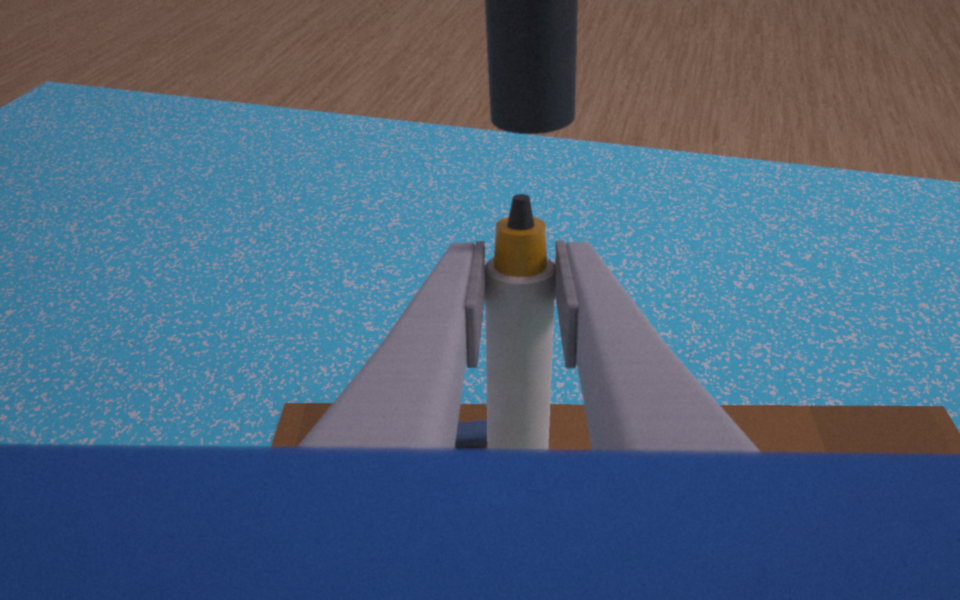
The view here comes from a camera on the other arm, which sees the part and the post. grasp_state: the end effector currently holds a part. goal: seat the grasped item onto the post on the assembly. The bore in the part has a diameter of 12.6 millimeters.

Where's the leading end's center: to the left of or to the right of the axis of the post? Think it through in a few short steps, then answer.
Leading end at (532, 119), post at (521, 197)
Gap along the axis ≈ 16.4 mm
Pushed straight on, it lands at (530, 204)
Its miss has a component of 9.7 px to the right
Scale that way ≈ 5.15 px/mm
Offset = 9.7 / 5.15 = 1.9 mm
=> Right

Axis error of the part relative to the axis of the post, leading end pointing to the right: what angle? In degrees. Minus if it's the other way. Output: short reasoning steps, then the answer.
Leading end at (532, 119)
10 mm back along its center line: (531, 62)
If it were straight, that would be at (533, 61)
The difference has a component of 1.9 px to the left
At about 5.82 px/mm, that's 1.9 / 5.82 = 0.3 mm
Its back end leans asin(0.3 / 10) = 2° that way, so its leading end points to the right
=> 2

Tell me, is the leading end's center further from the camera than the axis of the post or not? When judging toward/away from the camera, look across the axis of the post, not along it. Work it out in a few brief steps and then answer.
Leading end at (532, 119), post at (521, 197)
Gap along the axis ≈ 16.4 mm
Pushed straight on, it lands at (530, 204)
Its miss has a component of 7.4 px nearer to the camera
Scale that way ≈ 1.88 px/mm
Offset = 7.4 / 1.88 = 3.9 mm
=> No

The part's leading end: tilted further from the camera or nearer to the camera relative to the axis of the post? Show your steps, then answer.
If it were straight, the part would be seen about 75° from end-on
It's seen about 70° from end-on
Its back end leans 75 - 70 = 5° nearer to the camera, so its leading end points further from the camera
=> Further
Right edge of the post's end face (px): (529, 197)
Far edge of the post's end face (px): (521, 194)
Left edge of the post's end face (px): (512, 197)
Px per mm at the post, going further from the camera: 1.8
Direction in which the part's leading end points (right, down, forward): [0.06, 0.82, 0.57]
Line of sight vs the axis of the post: 69°
